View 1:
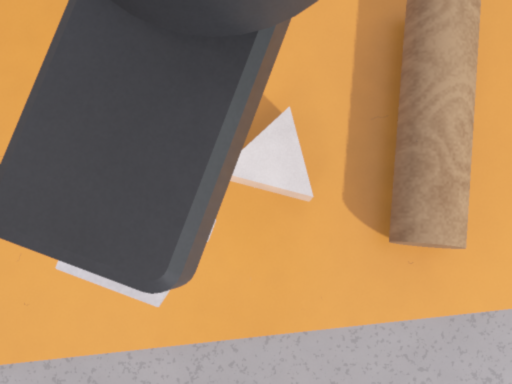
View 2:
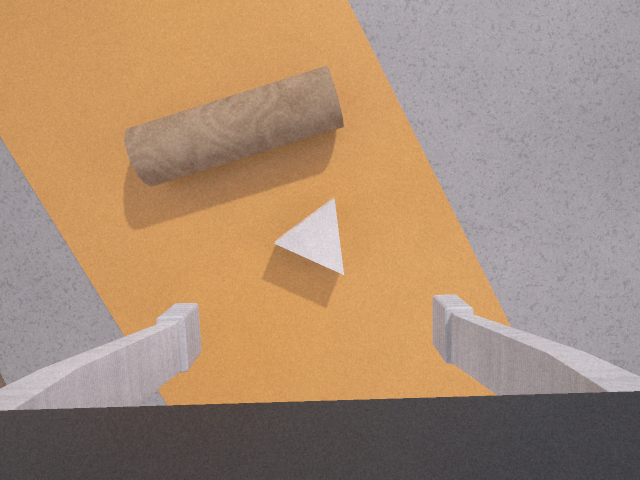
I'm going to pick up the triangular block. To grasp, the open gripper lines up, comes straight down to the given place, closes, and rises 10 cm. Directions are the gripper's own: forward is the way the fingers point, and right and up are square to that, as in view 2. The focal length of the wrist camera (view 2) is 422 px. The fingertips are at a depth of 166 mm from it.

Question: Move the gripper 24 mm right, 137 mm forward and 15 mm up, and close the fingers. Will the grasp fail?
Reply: Yes.

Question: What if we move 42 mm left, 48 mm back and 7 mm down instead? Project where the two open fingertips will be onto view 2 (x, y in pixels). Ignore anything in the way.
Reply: (4, 412) and (325, 402)

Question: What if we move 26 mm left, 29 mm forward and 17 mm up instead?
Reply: (159, 272) and (358, 265)
